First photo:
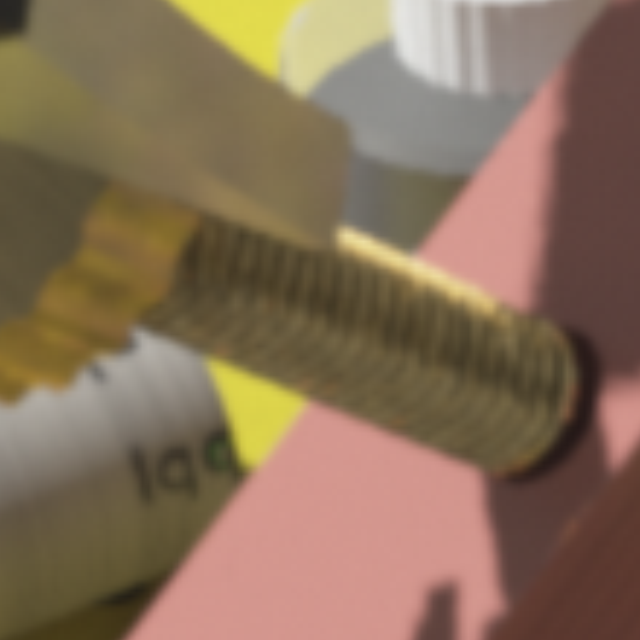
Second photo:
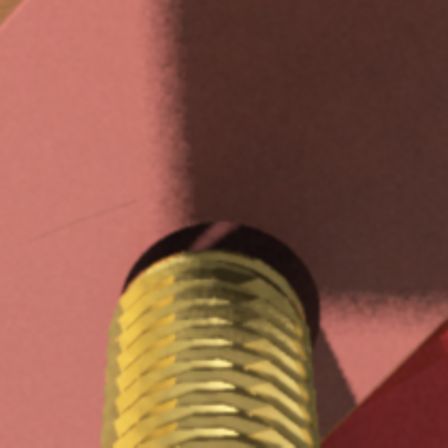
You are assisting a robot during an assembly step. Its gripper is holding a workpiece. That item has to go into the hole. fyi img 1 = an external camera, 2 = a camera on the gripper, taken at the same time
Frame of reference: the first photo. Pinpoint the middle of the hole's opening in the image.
(539, 405)

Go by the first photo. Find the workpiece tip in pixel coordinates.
(516, 397)

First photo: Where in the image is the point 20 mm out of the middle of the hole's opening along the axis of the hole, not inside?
(395, 329)

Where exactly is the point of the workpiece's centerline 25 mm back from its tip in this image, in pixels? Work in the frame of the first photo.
(339, 321)

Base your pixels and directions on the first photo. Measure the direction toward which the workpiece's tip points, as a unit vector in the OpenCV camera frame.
[0.55, 0.33, 0.77]

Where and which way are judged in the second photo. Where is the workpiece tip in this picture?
(209, 329)

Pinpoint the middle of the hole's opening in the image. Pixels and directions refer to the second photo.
(220, 313)

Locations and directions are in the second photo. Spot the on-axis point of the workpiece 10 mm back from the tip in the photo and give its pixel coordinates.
(210, 408)

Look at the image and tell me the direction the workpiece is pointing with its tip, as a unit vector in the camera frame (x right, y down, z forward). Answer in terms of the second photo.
[-0.04, -0.37, 0.93]

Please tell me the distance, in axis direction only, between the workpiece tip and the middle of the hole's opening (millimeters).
2.5

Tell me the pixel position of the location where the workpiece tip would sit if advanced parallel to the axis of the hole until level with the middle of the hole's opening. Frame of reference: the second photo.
(210, 313)

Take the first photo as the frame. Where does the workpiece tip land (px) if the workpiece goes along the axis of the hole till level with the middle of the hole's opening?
(533, 406)

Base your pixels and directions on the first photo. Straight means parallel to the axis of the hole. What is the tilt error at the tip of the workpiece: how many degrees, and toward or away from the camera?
5° away from the camera

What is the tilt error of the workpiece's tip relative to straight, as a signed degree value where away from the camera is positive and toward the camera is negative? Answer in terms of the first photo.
+5°

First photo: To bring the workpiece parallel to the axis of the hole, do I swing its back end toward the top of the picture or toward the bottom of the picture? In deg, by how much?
3° up

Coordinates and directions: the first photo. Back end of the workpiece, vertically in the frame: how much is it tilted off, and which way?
3°, down

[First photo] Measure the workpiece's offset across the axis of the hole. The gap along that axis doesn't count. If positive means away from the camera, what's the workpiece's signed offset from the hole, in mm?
+0.7 mm

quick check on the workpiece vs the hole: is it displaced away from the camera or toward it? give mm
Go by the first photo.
away from the camera, 0.7 mm
